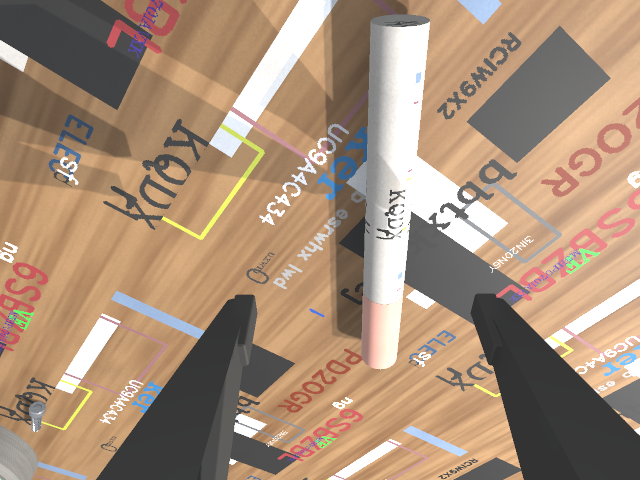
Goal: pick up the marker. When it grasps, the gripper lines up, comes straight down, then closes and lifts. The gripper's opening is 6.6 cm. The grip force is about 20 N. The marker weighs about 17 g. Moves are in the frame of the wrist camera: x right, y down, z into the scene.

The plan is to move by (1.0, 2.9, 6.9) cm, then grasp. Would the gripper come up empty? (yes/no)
no

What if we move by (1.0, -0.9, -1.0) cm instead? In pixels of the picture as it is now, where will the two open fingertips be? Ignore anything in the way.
(288, 277) and (521, 276)

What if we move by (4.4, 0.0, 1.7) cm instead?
(389, 297) and (582, 296)

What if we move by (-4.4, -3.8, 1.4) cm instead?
(132, 185) and (327, 183)

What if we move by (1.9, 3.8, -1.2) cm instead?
(317, 444) and (553, 445)

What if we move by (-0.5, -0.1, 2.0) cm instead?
(250, 294) and (439, 293)

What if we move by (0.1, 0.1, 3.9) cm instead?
(272, 293) and (441, 292)
